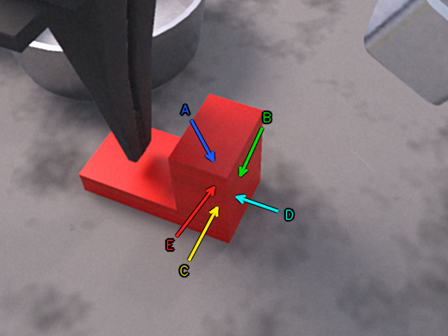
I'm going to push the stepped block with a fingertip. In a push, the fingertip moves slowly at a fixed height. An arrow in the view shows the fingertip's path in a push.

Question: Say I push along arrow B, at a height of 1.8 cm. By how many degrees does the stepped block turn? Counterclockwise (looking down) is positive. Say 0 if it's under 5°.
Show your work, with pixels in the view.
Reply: The push goes from (261, 128) to (240, 175).
In the view, it goes mostly down.
The center of mass is at (193, 169).
The push's line passes right of the center of mass.
Pushing down, right of the center of mass, turns it clockwise.
Answer: -28
